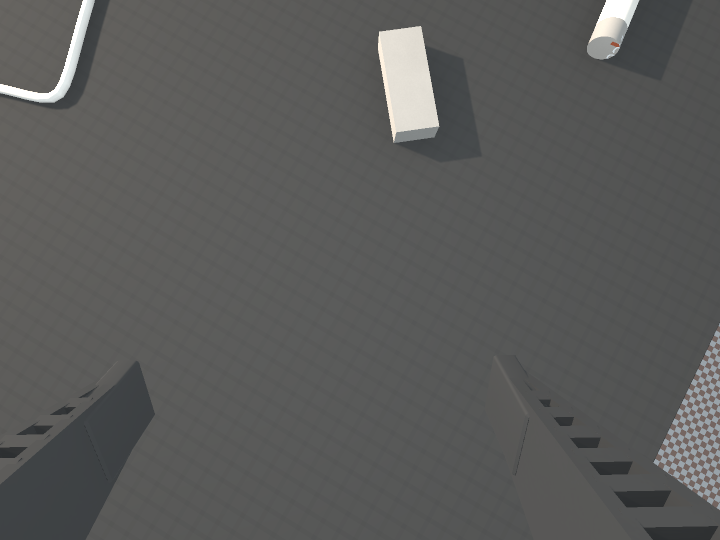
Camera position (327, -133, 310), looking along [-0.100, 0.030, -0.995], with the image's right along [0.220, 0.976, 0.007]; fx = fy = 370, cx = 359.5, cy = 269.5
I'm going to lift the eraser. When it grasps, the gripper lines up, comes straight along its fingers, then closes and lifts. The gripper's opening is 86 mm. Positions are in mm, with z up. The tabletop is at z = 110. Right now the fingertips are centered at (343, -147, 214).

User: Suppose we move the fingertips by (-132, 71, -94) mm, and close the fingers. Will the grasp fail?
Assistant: No

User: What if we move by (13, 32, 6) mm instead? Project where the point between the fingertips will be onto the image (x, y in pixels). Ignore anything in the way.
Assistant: (459, 417)
